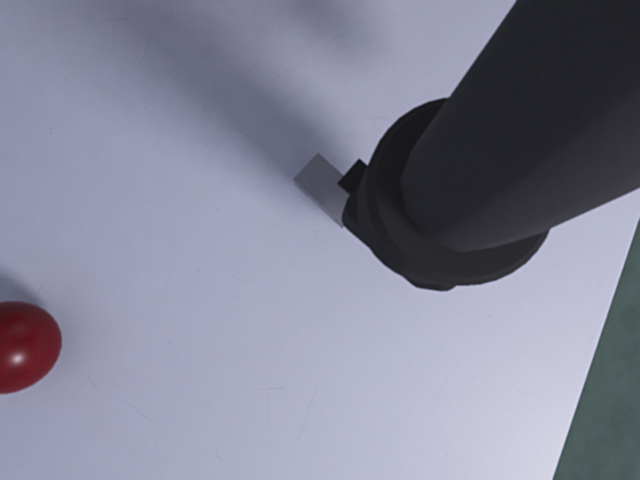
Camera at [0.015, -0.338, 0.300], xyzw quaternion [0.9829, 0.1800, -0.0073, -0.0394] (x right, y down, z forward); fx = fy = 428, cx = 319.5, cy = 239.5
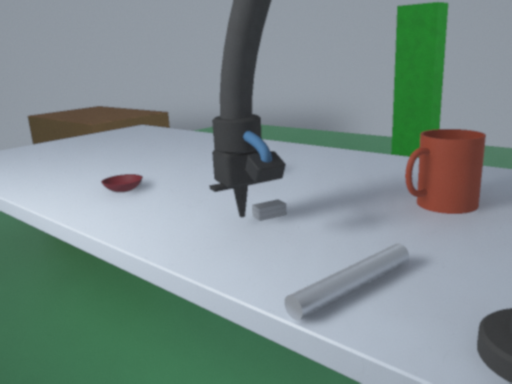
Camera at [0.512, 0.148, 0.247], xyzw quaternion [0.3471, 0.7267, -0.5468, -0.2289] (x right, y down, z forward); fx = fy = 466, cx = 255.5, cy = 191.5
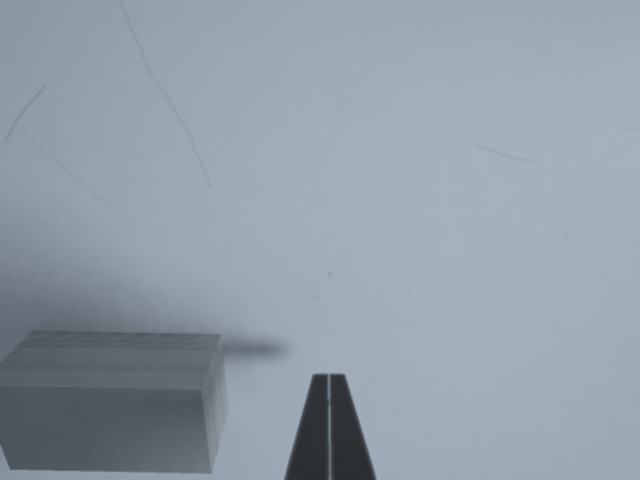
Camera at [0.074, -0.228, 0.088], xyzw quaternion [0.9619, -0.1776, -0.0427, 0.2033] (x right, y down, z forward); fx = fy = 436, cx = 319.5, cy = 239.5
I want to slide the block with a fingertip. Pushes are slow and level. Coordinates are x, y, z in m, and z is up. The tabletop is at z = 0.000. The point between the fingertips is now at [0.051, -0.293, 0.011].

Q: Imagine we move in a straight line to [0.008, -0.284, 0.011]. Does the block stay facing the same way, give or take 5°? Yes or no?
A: Yes

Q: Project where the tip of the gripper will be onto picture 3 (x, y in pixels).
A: [147, 402]

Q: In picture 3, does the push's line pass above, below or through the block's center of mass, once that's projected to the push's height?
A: Through it
